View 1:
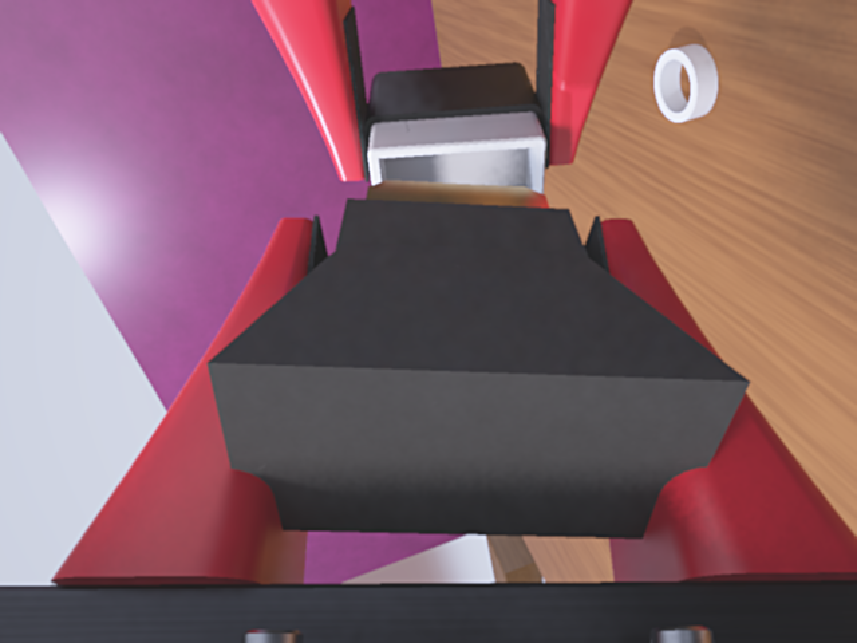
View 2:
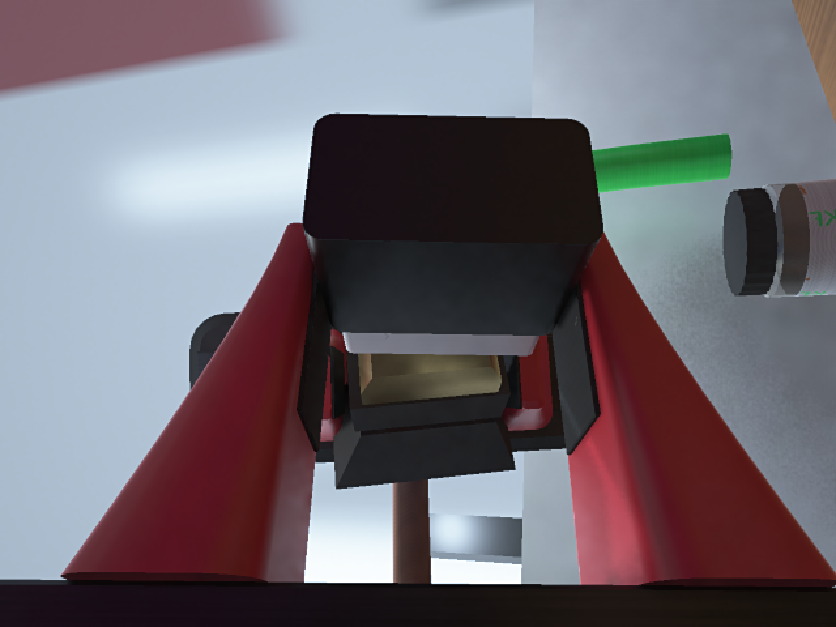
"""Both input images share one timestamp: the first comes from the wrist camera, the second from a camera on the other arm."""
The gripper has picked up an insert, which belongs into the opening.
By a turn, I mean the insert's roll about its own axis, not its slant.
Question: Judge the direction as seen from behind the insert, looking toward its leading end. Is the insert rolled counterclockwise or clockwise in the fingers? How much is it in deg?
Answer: Clockwise, 3°
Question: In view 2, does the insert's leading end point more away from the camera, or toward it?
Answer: Toward
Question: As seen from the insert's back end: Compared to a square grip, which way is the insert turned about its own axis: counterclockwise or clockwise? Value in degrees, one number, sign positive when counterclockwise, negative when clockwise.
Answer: -3
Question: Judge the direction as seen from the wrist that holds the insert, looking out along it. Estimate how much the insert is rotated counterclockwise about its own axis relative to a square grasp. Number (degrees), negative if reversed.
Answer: -3
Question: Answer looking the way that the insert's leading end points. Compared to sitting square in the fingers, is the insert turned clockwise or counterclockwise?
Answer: Clockwise
